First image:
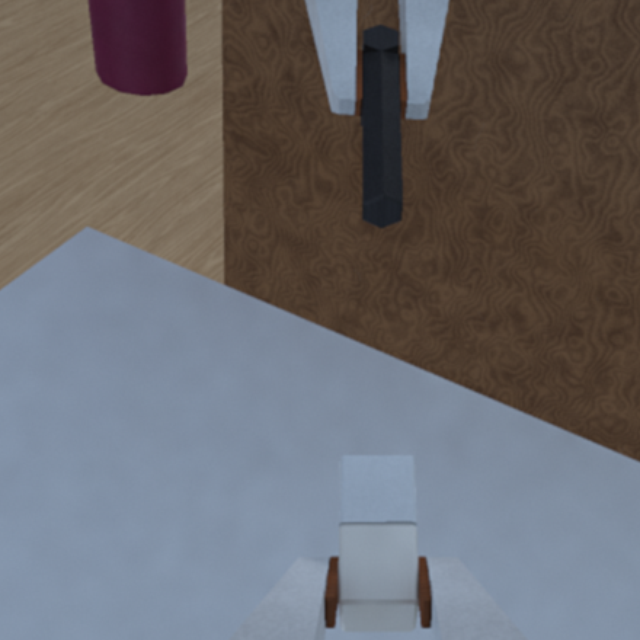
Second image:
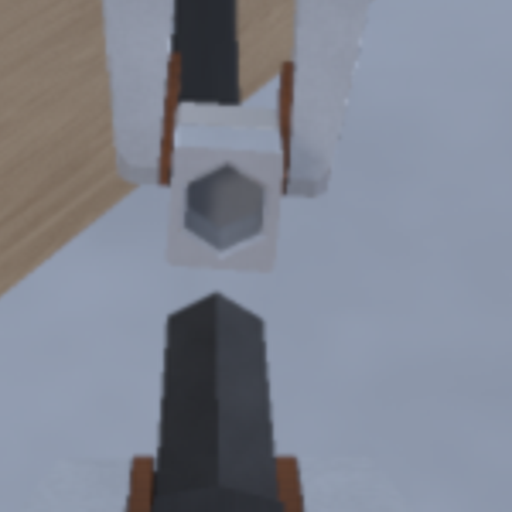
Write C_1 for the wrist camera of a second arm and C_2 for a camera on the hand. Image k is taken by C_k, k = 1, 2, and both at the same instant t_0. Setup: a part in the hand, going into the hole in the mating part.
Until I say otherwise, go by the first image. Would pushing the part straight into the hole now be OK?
No. Shift the part 1.6 mm to the left and 3.0 mm away from the viewer. Then guide it straight in.
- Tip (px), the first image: (382, 213)
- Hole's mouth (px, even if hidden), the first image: (377, 475)
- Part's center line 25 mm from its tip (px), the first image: (381, 131)
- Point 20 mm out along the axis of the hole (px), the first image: (376, 382)
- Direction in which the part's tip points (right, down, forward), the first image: [0.01, 0.88, -0.48]
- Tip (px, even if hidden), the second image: (213, 342)
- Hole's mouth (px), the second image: (224, 209)
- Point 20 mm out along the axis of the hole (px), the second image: (225, 255)
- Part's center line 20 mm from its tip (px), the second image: (214, 420)
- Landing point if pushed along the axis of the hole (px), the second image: (213, 183)
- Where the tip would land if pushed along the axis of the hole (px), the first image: (386, 467)
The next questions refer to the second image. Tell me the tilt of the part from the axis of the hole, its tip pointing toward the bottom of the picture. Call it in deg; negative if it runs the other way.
0
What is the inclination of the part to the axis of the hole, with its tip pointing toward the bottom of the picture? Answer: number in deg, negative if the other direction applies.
0
